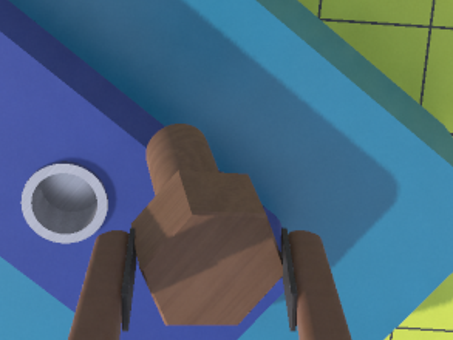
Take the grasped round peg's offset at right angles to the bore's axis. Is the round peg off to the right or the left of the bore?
It's off to the right.
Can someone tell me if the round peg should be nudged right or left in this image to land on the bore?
It should be nudged left.
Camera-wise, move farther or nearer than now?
Farther
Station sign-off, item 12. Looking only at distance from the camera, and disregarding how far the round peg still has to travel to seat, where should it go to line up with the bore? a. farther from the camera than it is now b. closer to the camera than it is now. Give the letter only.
a
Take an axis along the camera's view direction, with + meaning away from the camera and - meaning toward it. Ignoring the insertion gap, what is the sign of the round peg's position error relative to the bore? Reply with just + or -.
-
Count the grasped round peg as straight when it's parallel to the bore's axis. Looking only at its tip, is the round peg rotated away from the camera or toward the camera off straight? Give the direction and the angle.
Toward the camera, 4°
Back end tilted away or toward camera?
away
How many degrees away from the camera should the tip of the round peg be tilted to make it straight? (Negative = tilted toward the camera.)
4°
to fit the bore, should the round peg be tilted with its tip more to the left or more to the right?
right
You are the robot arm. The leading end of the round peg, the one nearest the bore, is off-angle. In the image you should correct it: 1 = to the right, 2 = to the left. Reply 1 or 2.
1
